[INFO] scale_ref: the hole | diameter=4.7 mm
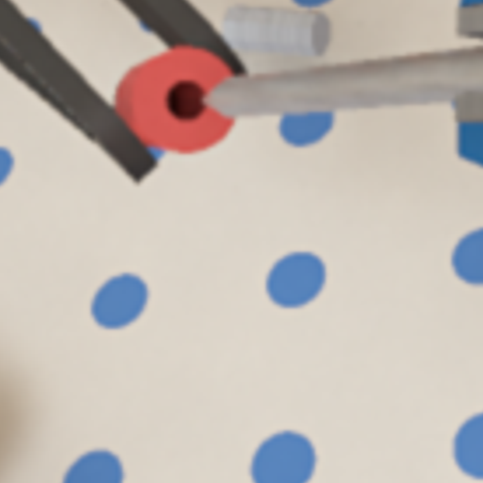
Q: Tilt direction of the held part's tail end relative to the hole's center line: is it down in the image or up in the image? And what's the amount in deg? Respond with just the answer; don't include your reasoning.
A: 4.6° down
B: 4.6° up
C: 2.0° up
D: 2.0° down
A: C

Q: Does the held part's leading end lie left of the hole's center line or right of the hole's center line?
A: right

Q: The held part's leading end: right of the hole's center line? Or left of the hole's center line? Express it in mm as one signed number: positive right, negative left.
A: 1

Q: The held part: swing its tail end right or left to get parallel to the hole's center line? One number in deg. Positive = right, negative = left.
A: -18.6

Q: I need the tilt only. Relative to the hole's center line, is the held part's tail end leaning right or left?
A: right

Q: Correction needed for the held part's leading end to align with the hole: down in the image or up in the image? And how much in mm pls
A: 0 mm
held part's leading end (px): (205, 100)
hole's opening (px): (186, 100)
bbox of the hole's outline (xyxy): [165, 80, 207, 121]
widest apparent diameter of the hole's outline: 42 px
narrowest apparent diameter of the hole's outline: 41 px
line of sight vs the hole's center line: 6.9°
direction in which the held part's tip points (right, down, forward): [-0.60, -0.01, 0.80]
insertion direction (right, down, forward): [-0.31, -0.05, 0.95]
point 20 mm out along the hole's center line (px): (211, 98)

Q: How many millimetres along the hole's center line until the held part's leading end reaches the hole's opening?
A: Hard to tell from nearly end-on: roughly 0 to 10 mm. A side view would help.
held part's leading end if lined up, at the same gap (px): (192, 100)
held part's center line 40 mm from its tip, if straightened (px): (273, 94)
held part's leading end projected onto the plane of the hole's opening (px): (198, 101)
